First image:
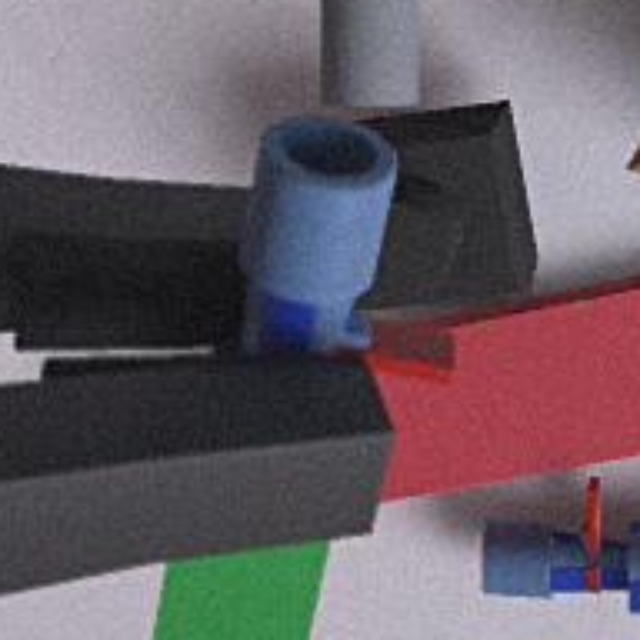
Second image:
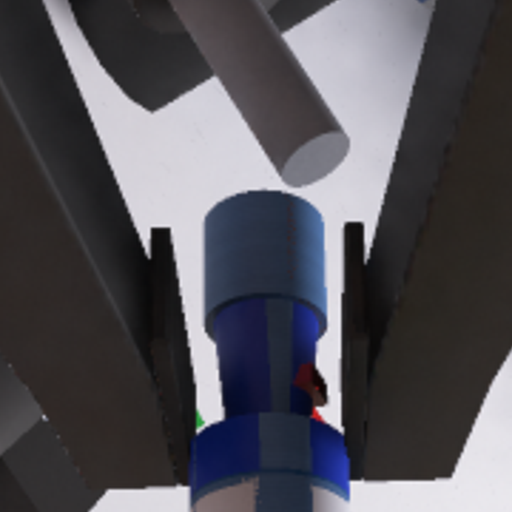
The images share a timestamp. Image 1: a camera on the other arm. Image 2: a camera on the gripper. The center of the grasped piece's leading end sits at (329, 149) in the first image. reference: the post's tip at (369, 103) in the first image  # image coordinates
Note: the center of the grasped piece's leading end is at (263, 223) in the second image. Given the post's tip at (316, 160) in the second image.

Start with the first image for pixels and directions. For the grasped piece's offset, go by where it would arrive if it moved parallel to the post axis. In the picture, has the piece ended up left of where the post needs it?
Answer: Yes
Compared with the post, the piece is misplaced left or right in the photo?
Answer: Left
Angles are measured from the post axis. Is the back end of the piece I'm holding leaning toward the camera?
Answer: No.
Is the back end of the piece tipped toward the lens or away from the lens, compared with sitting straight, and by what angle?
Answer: Away from the lens, 26°
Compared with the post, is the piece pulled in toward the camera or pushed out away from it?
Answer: Pushed out
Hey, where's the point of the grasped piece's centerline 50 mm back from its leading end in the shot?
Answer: (240, 586)
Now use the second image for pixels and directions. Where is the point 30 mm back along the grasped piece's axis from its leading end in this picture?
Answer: (269, 493)
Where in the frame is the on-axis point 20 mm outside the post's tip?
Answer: (413, 311)
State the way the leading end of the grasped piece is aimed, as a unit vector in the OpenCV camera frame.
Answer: [-0.04, -0.93, 0.36]
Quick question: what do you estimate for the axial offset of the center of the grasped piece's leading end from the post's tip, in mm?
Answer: 5 mm
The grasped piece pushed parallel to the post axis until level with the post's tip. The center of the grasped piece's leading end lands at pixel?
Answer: (242, 189)
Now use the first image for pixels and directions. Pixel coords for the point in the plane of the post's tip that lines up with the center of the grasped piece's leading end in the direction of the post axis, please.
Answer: (329, 97)
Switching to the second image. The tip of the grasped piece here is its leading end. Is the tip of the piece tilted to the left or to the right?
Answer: The tip is tilted to the right.
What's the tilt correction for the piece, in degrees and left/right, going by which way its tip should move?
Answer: 25° left
